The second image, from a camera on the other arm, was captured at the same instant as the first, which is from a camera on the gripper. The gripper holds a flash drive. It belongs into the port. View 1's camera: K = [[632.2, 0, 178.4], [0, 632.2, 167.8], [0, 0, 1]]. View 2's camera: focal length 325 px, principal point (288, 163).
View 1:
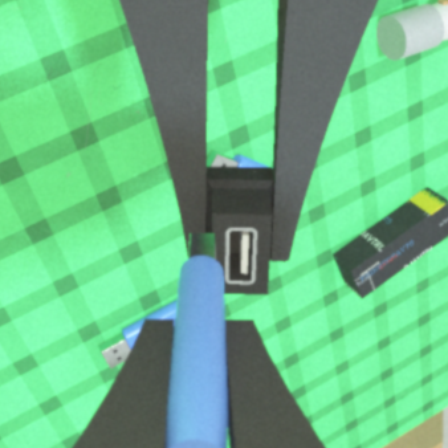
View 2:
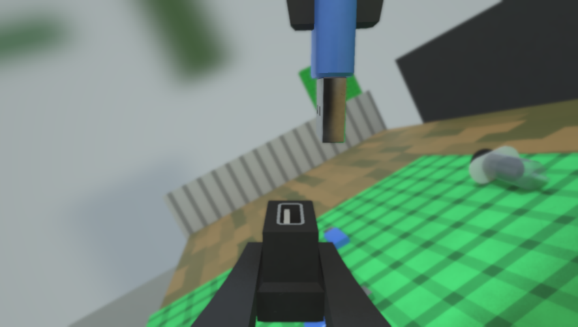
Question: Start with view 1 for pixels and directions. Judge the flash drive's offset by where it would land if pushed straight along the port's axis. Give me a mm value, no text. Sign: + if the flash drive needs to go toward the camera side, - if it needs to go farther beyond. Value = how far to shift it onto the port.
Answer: -12
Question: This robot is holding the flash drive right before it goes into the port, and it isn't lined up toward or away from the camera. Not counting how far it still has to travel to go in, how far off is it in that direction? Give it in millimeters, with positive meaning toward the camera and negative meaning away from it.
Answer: +12 mm
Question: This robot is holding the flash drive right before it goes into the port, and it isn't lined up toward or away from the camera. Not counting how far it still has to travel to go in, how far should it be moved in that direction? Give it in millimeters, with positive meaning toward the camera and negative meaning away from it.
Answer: -12 mm
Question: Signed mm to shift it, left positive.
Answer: -8 mm
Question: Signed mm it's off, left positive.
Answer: 8 mm
